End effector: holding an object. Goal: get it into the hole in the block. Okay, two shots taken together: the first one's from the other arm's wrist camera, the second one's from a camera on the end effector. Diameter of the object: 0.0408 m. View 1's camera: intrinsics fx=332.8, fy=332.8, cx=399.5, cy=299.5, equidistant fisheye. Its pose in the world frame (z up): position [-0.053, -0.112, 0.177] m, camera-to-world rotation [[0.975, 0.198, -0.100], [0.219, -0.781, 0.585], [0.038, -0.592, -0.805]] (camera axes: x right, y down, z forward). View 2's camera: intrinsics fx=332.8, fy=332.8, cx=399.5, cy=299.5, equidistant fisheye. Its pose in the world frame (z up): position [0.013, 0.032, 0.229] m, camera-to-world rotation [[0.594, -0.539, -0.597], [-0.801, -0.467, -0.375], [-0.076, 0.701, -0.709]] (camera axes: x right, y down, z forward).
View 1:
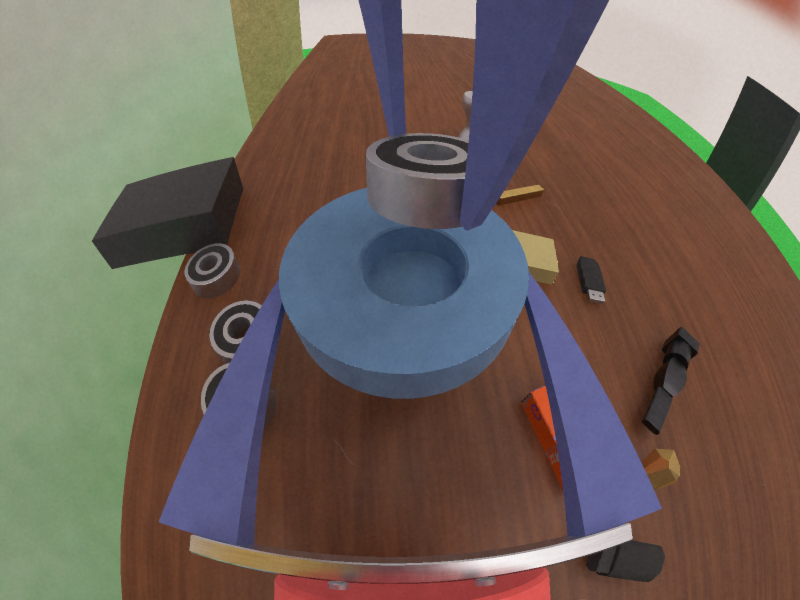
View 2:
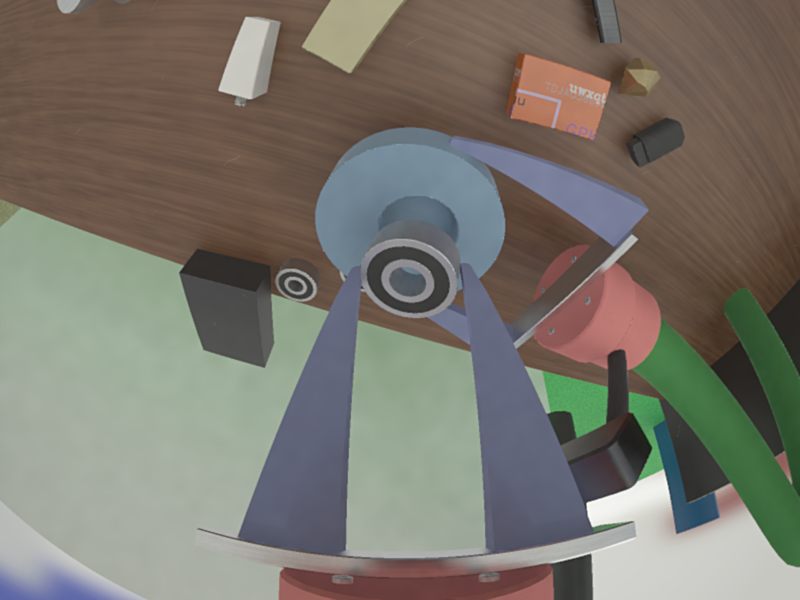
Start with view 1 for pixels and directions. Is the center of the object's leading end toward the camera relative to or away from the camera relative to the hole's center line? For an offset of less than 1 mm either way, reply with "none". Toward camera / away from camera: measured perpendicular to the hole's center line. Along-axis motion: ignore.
away
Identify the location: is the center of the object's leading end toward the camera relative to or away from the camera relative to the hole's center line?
away
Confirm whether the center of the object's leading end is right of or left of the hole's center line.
right
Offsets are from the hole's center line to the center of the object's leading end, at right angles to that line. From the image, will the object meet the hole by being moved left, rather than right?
Yes
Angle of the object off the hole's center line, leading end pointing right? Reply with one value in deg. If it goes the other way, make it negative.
-2
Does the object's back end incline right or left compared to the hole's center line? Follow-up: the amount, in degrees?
right, 2°
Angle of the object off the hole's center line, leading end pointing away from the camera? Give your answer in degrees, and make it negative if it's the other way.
-9
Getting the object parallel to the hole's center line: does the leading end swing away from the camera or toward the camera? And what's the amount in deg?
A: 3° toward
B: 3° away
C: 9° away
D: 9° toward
C
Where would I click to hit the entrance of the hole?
(413, 260)
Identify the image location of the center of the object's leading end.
(429, 195)
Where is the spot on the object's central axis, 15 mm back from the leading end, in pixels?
(432, 153)
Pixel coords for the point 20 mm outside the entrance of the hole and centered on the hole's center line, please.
(413, 222)
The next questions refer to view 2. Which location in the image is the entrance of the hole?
(417, 231)
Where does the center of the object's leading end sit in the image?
(414, 260)
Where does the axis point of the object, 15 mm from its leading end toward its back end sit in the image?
(407, 281)
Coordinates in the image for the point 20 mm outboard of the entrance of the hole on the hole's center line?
(415, 256)
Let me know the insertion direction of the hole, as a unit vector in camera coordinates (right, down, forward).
[0.09, -0.74, 0.67]
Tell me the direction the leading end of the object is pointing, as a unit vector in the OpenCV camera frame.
[0.21, -0.66, 0.72]
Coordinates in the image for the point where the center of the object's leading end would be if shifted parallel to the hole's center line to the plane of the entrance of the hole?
(417, 222)
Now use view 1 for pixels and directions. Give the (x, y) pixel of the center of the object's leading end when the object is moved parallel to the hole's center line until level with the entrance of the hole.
(426, 256)
